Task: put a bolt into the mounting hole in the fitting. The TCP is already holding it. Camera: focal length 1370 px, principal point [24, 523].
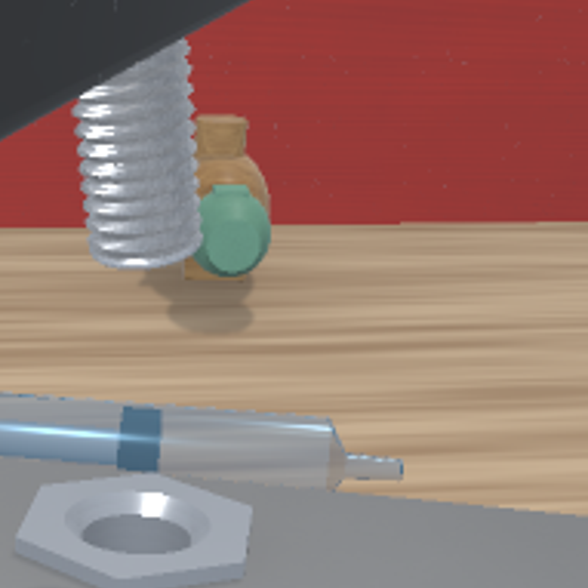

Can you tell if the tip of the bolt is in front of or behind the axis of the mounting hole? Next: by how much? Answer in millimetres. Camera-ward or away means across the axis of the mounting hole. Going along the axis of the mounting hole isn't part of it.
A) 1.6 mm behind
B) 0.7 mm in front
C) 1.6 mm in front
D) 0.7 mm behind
A
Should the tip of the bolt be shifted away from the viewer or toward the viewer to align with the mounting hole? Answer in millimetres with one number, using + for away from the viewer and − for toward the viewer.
-1.6
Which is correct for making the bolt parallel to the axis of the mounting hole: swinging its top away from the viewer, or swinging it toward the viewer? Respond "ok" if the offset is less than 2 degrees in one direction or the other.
away
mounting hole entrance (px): [137, 521]
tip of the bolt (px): [145, 248]
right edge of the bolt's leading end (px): [201, 243]
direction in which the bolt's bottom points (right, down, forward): [0.13, 0.83, 0.54]
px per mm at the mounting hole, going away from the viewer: 3.8
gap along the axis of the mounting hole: 30.4 mm
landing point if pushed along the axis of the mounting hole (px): [130, 515]
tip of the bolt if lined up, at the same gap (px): [153, 252]
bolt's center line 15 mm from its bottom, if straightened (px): [154, 97]
